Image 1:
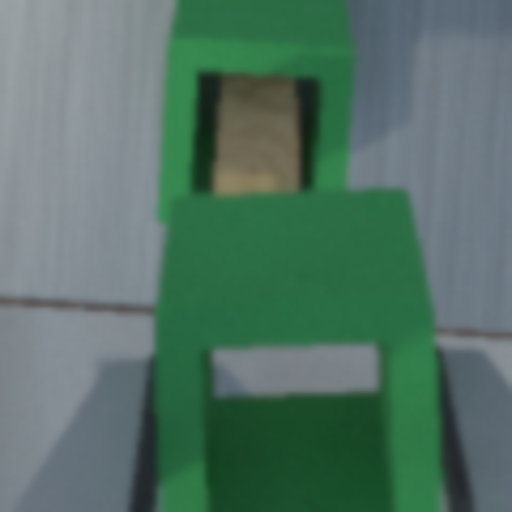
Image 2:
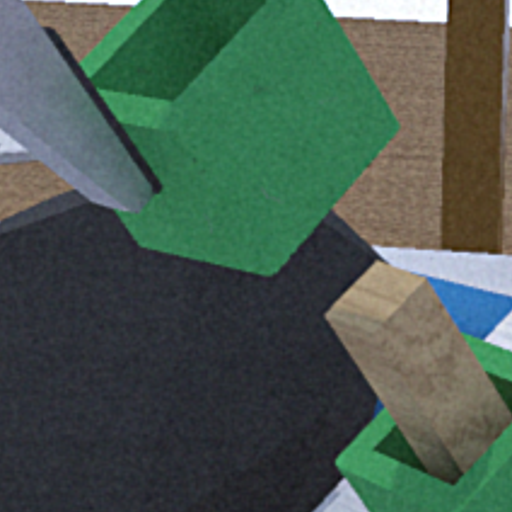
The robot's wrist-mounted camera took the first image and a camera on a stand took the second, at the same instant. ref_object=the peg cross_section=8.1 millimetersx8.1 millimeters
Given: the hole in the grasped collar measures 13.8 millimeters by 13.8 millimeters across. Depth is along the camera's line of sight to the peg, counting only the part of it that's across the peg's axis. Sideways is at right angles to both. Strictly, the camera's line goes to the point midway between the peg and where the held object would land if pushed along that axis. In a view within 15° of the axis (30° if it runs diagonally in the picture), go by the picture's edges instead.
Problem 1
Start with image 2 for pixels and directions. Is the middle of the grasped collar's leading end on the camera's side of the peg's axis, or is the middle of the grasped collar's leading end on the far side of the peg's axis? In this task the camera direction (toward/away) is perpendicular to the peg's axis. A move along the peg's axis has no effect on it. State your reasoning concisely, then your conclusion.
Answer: Image 2: leading end at [269, 187], peg at [375, 296]
Image 1: leading end at [293, 311], peg at [254, 216]
Let g be the gap along the axis, d the offset away from image 2's camera, and s the offset to the right in image 2
s ≈ -2.8 mm
In image 2 it looks 14.1 mm out along the axis: 0.83 g + 0.56 d = 14.1
In image 1 it looks 7.2 mm out along the axis: 0.42 g + 0.82 d - 0.39 s = 7.2
Solving: g = 18.3 mm, d = -1.9 mm
Answer: camera's side

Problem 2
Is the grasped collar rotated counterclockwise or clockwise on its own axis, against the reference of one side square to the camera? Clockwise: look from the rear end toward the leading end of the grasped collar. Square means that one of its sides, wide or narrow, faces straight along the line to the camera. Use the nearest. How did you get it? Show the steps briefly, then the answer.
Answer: Across its leading end, its midline runs from [202, 262] to [334, 114]
Square to the camera, that would run from [179, 246] to [359, 128]
So it's rolled about 28° counterclockwise
Answer: counterclockwise

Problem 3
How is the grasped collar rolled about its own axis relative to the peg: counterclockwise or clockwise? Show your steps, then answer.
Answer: Across its leading end, its midline runs from [202, 262] to [334, 114]
Matched to the peg, that would run from [196, 260] to [341, 116]
So it's rolled about 6° counterclockwise
Answer: counterclockwise
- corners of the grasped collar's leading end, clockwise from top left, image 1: [168, 194], [410, 185], [419, 429], [177, 437]
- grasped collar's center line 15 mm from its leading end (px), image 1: [297, 416]
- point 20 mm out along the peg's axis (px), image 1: [253, 327]
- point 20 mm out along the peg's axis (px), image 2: [280, 149]
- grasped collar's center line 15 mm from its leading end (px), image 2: [191, 68]
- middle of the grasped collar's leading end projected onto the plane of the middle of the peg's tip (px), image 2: [357, 321]
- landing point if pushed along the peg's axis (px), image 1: [289, 211]

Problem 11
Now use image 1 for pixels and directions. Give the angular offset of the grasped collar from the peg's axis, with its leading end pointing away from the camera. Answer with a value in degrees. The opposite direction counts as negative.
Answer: 0
